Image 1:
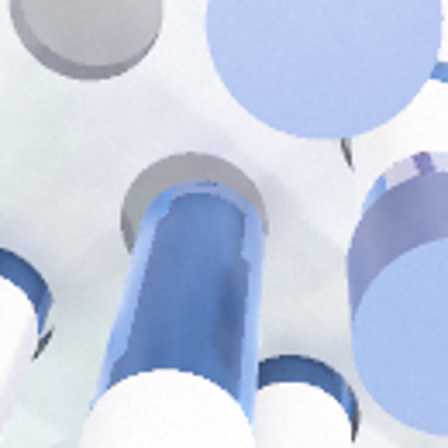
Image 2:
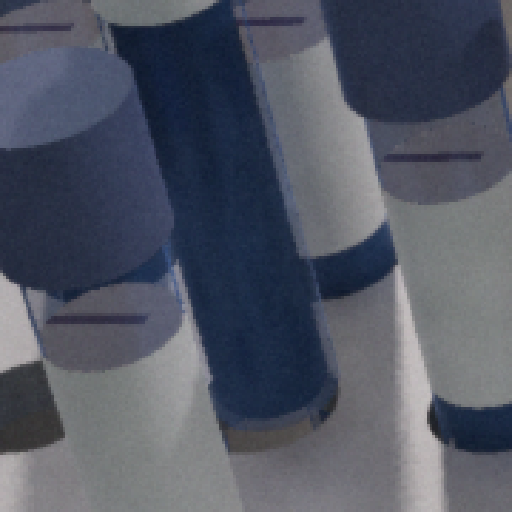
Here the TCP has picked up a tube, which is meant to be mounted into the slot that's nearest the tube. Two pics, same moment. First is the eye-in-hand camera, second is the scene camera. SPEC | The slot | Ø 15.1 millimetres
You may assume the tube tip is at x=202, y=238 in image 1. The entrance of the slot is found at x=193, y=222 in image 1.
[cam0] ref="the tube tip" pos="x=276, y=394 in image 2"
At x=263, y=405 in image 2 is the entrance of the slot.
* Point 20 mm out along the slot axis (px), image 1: x=180, y=296
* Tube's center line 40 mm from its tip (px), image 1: x=173, y=411
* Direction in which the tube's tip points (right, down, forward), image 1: [-0.01, -0.41, 0.91]
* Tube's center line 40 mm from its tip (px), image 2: x=179, y=45
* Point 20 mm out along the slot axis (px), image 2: x=215, y=236
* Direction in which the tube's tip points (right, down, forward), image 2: [0.14, 0.83, 0.55]
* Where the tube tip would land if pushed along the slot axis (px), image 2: x=278, y=403
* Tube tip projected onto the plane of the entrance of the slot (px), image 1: x=202, y=234
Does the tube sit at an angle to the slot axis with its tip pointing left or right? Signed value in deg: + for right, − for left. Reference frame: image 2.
0
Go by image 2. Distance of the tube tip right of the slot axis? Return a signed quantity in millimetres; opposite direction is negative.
1.5
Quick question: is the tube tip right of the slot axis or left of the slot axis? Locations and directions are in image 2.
Right
